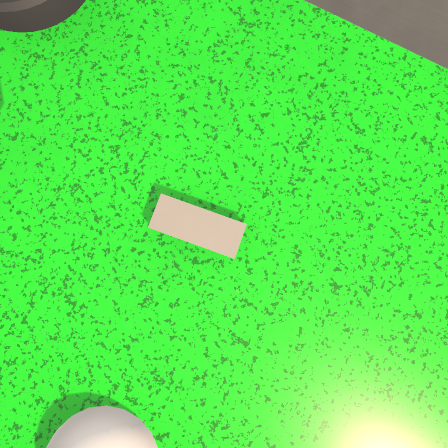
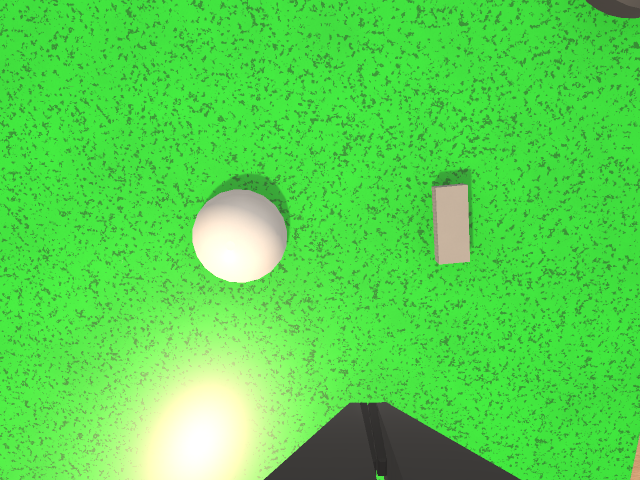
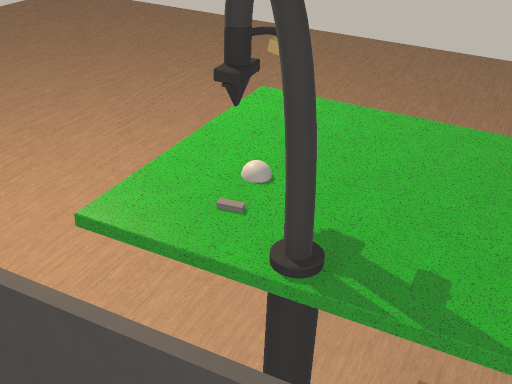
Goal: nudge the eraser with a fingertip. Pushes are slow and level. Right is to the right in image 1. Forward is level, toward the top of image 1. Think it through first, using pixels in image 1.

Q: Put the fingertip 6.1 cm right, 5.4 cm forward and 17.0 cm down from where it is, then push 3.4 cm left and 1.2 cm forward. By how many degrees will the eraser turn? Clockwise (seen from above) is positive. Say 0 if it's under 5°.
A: Center of mass: (198, 226)
Path: (295, 261) to (234, 239)
The line of the push goes through the center of mass.
That leaves almost no lever to turn it.
Answer: 0
